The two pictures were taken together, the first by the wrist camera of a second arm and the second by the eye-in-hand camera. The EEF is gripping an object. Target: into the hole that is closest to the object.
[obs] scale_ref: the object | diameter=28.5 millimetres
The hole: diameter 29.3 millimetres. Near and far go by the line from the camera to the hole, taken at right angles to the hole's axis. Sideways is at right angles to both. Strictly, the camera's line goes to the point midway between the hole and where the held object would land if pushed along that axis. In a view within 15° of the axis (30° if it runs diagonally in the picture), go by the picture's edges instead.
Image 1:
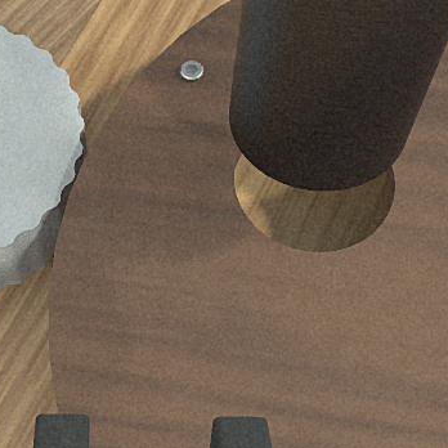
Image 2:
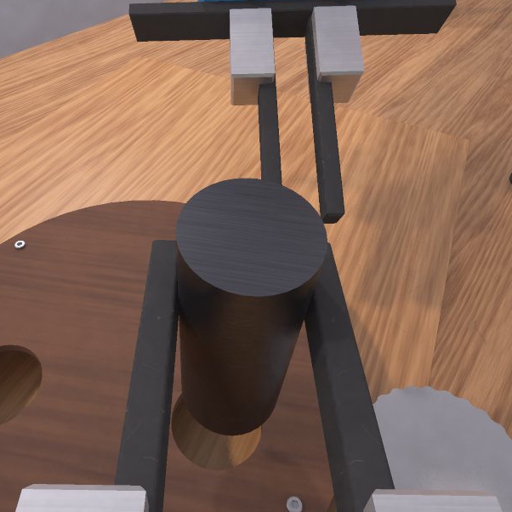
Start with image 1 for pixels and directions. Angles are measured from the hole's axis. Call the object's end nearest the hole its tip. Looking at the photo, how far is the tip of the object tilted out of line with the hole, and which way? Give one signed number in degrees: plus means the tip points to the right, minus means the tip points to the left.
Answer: 3°
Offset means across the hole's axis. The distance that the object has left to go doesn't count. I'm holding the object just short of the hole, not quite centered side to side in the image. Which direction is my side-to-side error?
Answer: Leftward.
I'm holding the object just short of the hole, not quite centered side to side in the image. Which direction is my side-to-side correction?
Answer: Rightward.
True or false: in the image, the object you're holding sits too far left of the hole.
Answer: True
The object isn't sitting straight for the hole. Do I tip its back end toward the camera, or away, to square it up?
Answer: Toward
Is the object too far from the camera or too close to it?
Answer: Too close to the camera, by 2 mm.
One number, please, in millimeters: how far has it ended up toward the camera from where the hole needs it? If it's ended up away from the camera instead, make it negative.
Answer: +2 mm
